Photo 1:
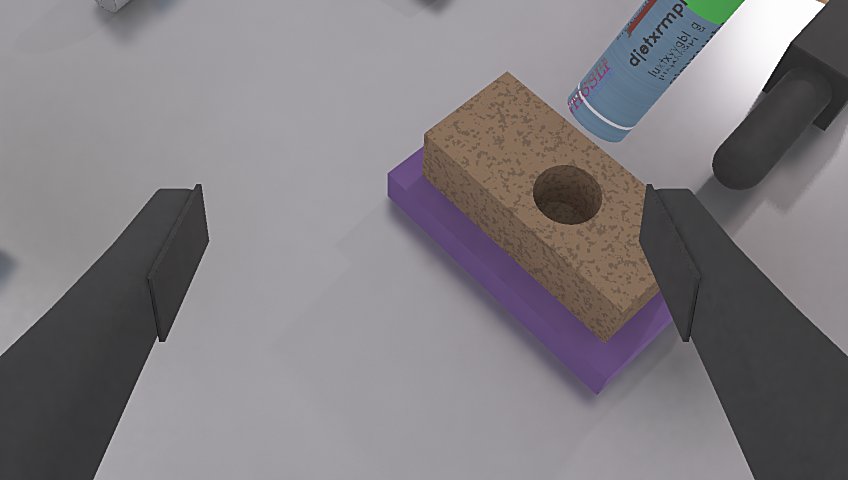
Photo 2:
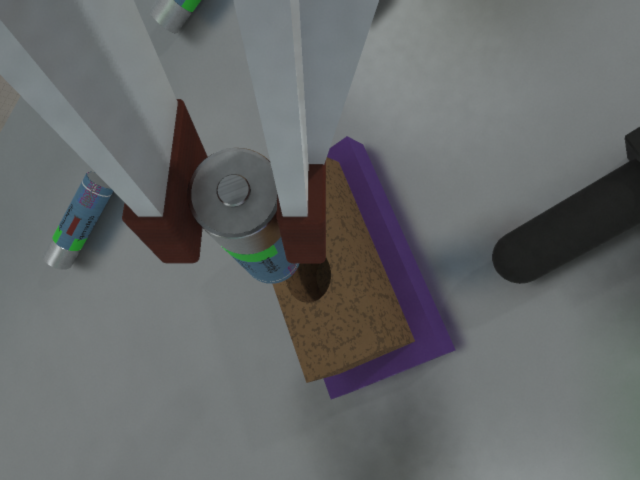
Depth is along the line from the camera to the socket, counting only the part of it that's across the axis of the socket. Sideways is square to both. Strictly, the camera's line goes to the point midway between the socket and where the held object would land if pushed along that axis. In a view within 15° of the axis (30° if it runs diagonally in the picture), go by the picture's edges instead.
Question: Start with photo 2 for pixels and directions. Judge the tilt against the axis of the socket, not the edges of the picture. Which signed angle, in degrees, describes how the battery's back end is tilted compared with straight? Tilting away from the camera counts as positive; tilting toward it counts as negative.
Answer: -31°

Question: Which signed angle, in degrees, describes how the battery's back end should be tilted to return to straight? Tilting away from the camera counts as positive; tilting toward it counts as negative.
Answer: +31°

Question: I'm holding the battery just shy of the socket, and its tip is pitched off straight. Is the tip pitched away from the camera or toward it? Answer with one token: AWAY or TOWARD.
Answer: AWAY

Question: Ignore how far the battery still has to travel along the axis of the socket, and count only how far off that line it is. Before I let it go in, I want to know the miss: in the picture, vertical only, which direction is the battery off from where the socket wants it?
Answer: Up

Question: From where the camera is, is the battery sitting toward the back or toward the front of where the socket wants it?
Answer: front

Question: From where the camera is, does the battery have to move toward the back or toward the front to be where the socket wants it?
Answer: back

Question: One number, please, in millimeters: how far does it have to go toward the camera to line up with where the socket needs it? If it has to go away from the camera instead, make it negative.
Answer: -5 mm

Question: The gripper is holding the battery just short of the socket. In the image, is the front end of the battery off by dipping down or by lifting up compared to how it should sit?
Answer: down
